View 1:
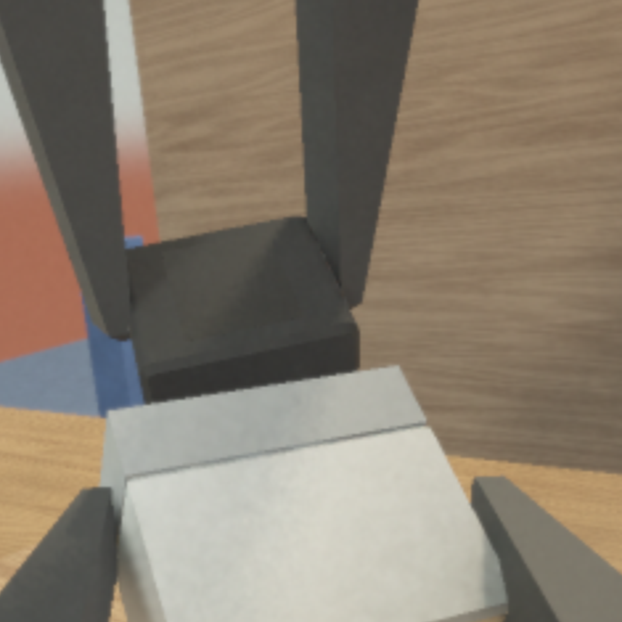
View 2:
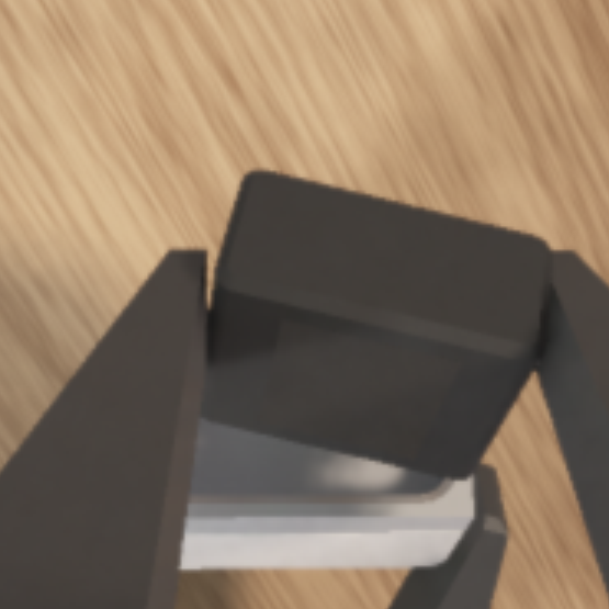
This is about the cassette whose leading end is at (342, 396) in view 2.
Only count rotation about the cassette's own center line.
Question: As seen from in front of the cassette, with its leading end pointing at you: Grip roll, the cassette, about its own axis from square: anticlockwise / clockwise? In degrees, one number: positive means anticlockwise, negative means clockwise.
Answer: 11
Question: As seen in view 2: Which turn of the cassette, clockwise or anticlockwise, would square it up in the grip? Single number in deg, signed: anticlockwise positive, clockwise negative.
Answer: 11
